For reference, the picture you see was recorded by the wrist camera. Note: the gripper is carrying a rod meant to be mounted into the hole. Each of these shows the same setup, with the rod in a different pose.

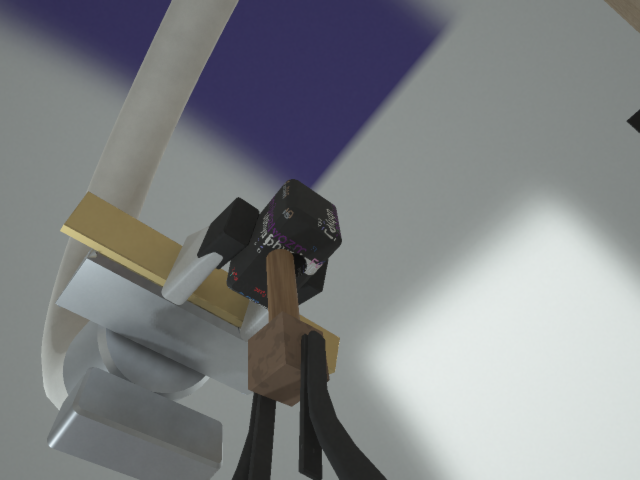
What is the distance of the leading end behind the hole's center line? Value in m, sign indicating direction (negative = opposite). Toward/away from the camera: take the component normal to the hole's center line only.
-0.0040

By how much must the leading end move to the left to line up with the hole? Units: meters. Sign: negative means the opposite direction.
-0.0043

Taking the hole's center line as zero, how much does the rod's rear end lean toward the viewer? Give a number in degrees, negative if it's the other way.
-8
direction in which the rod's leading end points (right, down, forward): [-0.10, -0.64, 0.77]
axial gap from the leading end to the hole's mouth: 0.0006 m

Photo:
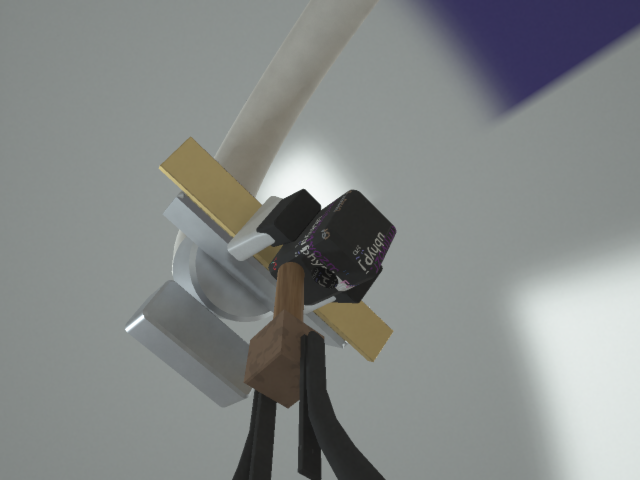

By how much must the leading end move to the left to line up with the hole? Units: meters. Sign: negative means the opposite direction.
-0.0109

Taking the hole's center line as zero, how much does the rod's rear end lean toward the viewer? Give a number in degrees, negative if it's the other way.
+23
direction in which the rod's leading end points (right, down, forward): [0.00, -0.51, 0.86]
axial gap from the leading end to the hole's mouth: 0.0025 m

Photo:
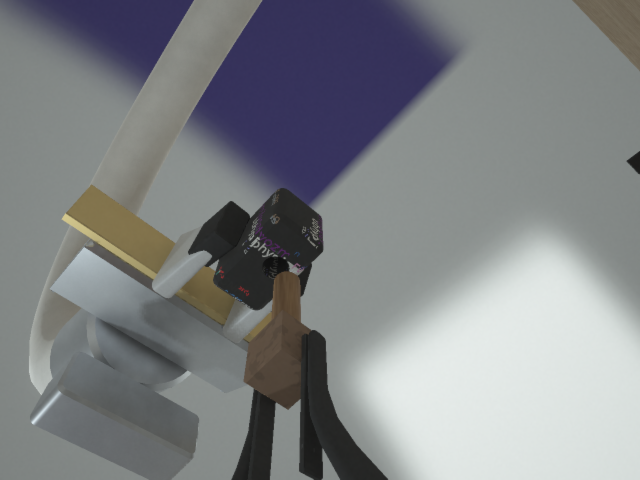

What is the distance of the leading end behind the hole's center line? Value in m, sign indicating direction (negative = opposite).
-0.0011

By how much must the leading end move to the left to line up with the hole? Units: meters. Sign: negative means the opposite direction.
+0.0044

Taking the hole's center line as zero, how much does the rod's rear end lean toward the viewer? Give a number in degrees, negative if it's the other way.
+6
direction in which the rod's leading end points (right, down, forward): [-0.03, -0.42, 0.91]
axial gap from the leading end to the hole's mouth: 0.0088 m

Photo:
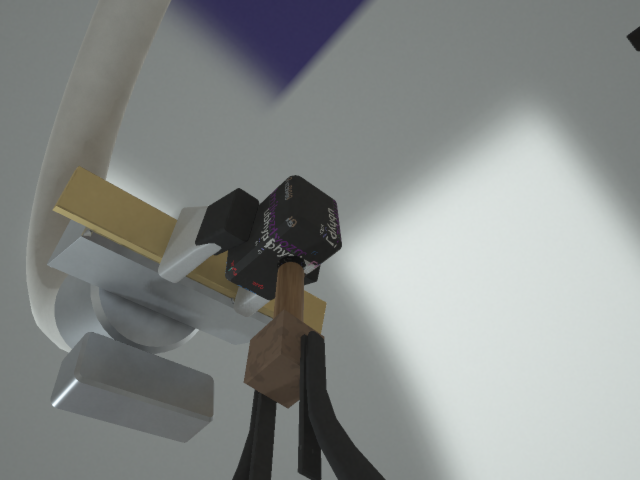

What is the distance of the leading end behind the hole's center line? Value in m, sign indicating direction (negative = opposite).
0.0000

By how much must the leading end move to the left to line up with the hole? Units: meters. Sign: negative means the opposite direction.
-0.0002

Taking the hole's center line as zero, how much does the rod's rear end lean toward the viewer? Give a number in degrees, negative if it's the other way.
+14
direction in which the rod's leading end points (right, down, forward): [0.00, -0.51, 0.86]
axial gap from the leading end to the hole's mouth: 0.0025 m

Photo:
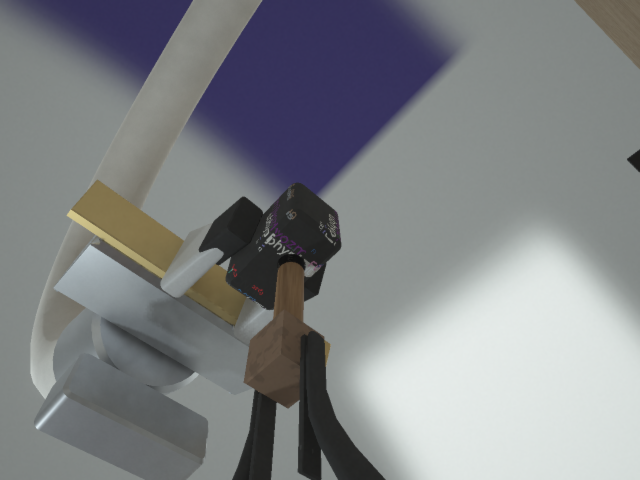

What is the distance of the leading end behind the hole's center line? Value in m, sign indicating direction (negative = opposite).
0.0000

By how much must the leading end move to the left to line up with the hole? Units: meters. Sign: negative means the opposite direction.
0.0000

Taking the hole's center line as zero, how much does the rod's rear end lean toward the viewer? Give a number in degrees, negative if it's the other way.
0
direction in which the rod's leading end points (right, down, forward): [0.00, -0.51, 0.86]
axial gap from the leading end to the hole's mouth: 0.0031 m

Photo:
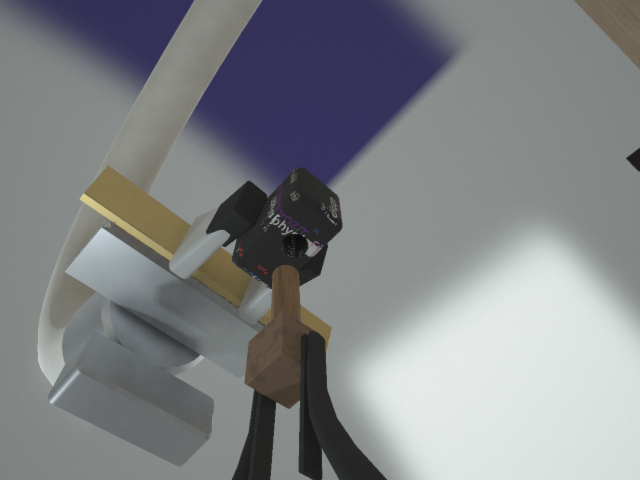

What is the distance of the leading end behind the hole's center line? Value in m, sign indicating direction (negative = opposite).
+0.0033

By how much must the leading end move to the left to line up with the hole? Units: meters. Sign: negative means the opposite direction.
-0.0026

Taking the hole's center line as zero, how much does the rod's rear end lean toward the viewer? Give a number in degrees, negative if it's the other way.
+2
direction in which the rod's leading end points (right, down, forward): [-0.05, -0.48, 0.88]
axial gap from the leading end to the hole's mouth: 0.0136 m

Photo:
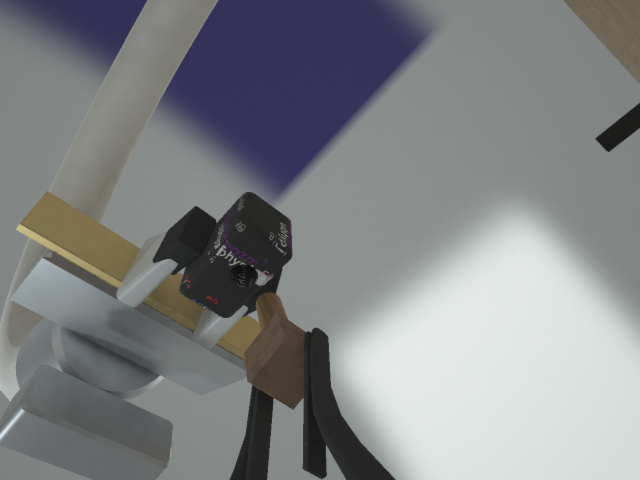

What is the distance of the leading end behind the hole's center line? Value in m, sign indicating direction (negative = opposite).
+0.0066

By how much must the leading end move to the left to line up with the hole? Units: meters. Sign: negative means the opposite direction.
+0.0092

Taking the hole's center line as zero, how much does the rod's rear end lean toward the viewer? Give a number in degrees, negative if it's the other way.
+20
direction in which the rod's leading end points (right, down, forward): [-0.19, -0.23, 0.95]
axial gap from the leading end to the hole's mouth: 0.0062 m

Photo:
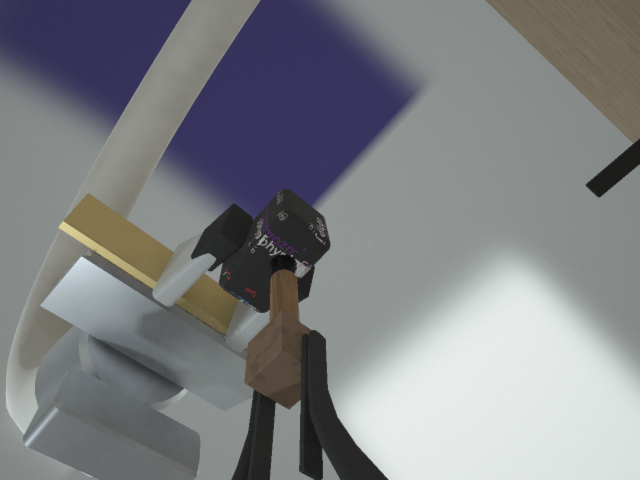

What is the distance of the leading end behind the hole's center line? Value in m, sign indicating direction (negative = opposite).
+0.0002

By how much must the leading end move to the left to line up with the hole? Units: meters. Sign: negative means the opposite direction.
+0.0001

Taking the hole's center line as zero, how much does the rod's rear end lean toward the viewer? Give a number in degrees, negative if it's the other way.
0
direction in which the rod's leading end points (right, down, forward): [-0.06, -0.44, 0.90]
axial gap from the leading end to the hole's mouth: 0.0083 m
